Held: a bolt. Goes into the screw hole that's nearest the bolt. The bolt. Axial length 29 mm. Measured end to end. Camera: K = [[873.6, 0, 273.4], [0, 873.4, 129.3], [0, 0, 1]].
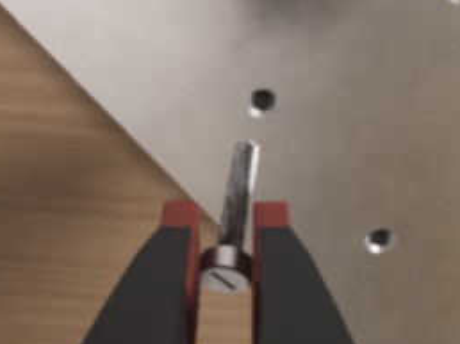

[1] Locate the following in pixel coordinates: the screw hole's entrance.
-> (262, 102)
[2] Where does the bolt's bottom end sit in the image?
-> (247, 147)
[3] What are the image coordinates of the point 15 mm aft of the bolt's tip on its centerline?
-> (236, 211)
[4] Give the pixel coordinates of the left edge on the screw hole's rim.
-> (249, 101)
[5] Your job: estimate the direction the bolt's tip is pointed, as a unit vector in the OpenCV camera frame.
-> [0.12, -0.77, 0.62]
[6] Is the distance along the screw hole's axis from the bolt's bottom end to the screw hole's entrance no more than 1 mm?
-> No
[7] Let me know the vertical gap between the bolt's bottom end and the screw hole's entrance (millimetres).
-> 27
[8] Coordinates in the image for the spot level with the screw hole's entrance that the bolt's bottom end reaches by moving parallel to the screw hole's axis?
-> (253, 72)
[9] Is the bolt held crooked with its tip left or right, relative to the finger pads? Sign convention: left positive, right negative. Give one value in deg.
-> -7.7
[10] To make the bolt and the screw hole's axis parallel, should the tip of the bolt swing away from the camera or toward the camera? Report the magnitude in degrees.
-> 15.6° away
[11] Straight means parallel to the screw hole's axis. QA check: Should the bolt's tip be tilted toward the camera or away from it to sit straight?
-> The tip should be tilted 15.6° away from the camera.
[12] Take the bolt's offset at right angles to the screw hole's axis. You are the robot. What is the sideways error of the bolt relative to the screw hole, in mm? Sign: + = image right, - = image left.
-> -2 mm
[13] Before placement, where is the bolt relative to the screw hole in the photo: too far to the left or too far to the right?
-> It's too far to the left.
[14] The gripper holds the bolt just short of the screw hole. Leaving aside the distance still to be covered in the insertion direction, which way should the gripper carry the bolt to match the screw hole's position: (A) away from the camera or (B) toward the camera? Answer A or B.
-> A
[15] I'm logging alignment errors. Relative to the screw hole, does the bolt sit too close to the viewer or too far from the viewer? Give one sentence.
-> It sits too close to the viewer.
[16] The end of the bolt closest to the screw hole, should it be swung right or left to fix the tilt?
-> It should be swung left.
